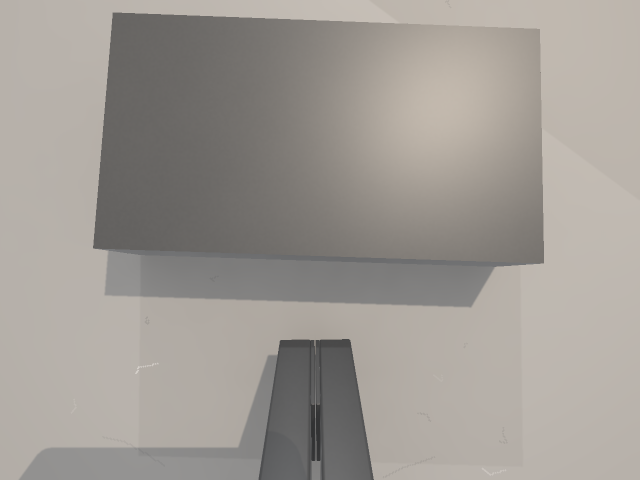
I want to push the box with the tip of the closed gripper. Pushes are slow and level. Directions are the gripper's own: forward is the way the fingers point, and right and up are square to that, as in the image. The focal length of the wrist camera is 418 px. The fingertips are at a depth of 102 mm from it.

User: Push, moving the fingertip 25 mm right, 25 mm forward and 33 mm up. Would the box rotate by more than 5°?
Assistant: Yes
